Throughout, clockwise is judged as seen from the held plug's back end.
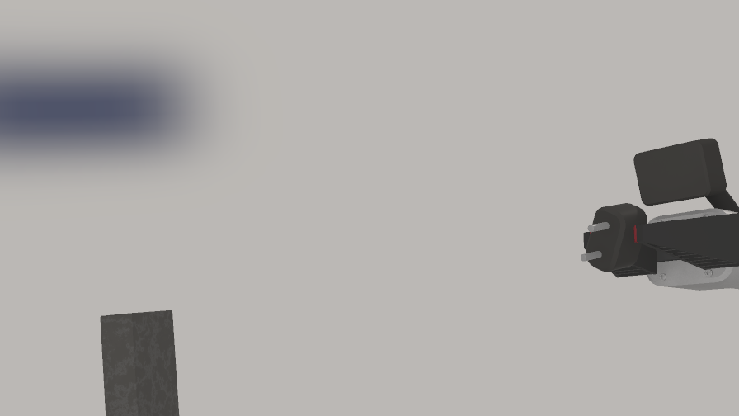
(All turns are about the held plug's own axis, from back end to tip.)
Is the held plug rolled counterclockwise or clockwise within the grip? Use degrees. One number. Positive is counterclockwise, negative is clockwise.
28.9
